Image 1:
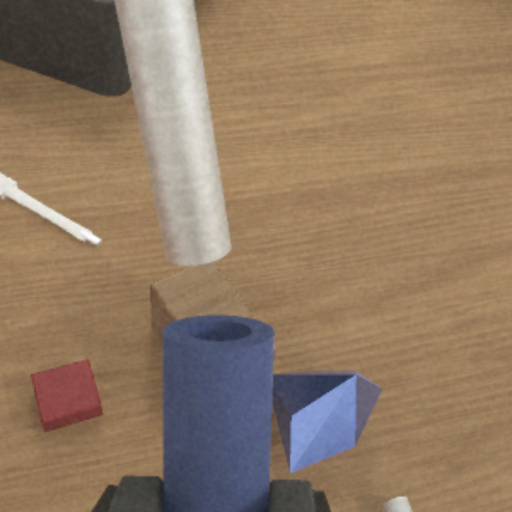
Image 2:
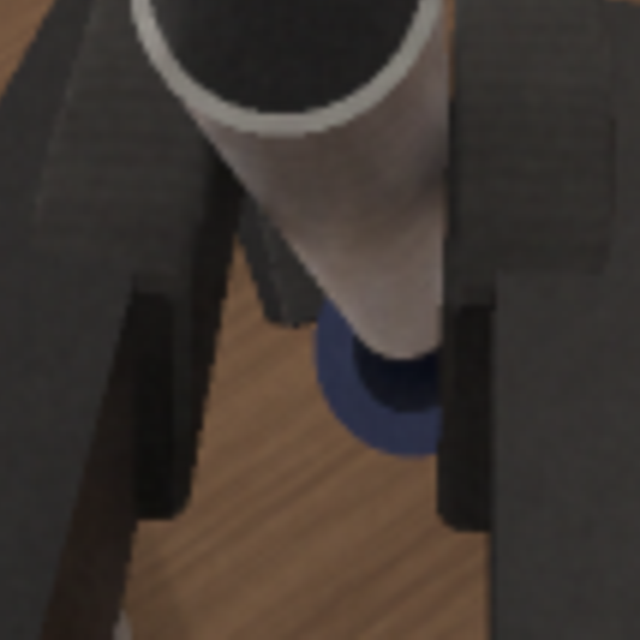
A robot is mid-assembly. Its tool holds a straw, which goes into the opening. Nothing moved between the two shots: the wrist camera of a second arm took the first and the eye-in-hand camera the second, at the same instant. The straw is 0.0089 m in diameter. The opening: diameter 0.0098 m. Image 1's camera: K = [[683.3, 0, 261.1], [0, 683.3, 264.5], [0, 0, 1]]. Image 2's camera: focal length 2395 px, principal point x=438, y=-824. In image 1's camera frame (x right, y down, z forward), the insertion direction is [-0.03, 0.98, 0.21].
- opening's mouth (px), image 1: x=218, y=330
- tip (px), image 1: x=198, y=251
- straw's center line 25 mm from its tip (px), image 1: x=165, y=61
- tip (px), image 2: x=402, y=296
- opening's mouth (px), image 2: x=410, y=350
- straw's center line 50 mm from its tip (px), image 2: x=382, y=240
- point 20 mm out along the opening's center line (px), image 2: x=383, y=414
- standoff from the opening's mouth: 13.1 mm
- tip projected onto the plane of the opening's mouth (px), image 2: x=418, y=261
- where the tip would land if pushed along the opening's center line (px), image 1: x=197, y=344
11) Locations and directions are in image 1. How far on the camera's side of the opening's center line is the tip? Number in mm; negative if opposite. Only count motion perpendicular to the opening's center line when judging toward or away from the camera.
+6.3
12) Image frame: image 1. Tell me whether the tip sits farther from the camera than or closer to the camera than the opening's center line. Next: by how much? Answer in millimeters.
closer, 6.3 mm
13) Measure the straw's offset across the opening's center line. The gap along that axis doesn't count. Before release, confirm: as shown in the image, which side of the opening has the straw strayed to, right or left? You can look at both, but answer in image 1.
Left
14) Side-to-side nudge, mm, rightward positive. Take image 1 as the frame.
3.0 mm
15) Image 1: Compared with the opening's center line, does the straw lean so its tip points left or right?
right
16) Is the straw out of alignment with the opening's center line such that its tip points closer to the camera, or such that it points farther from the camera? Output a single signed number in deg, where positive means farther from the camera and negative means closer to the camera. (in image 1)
+13
